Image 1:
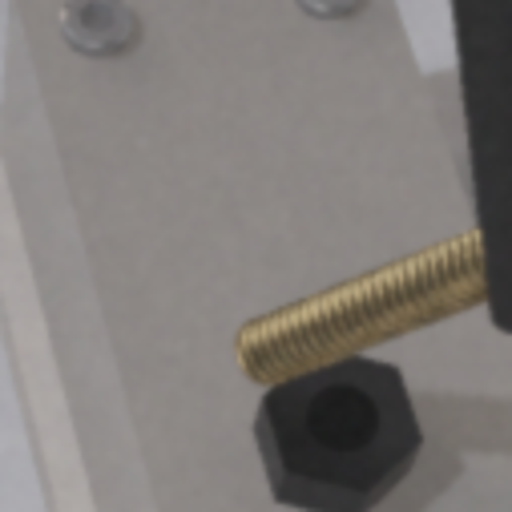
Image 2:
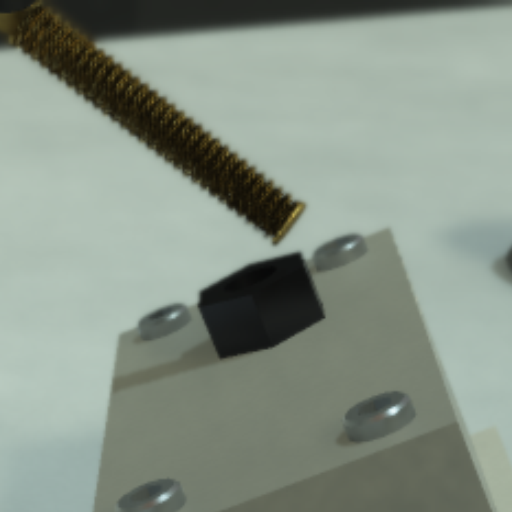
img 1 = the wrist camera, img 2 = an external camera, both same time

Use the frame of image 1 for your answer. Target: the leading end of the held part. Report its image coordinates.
(258, 353)

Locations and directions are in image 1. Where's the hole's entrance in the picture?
(343, 418)

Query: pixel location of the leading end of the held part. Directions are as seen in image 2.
(291, 226)

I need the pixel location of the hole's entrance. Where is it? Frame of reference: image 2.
(250, 278)

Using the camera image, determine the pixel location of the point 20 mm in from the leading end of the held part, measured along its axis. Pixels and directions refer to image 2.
(116, 92)

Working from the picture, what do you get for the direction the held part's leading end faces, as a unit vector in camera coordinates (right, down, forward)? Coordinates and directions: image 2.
[0.79, 0.61, -0.06]

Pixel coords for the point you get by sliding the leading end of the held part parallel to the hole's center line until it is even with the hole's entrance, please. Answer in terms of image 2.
(307, 268)

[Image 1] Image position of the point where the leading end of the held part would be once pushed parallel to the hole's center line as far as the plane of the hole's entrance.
(251, 379)

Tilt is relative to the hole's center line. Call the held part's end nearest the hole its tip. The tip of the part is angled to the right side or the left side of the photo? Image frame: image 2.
It is angled to the right side.

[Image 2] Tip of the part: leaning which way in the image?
Right

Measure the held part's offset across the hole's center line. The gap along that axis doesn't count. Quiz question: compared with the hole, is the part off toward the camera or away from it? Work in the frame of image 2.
Toward it

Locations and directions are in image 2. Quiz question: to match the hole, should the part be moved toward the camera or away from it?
Away from it

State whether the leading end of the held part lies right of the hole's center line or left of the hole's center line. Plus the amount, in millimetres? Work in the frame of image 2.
5.3 mm right

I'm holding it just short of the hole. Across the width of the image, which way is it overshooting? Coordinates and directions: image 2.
To the right.

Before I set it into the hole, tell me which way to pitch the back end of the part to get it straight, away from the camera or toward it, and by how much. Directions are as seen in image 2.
Toward the camera by 18°

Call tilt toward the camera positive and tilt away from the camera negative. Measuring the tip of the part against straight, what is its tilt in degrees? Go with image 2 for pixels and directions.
+18°
